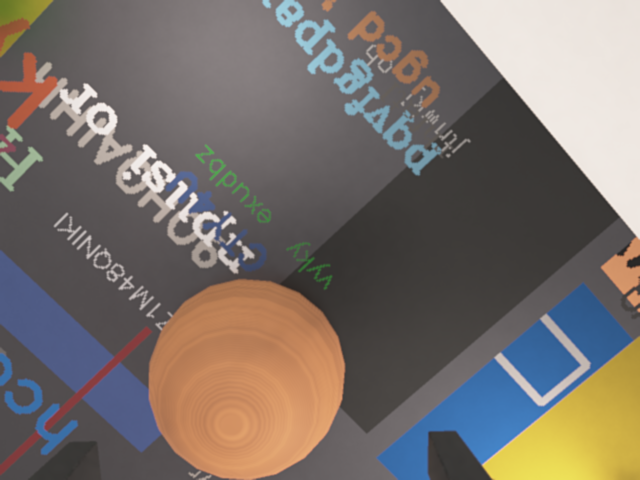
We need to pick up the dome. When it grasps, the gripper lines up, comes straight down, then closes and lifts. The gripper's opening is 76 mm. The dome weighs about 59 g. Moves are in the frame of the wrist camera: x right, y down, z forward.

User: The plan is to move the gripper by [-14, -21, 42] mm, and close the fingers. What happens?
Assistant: It slips out of the fingers as they lift.

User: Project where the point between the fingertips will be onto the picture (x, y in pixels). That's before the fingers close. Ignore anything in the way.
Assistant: [238, 329]
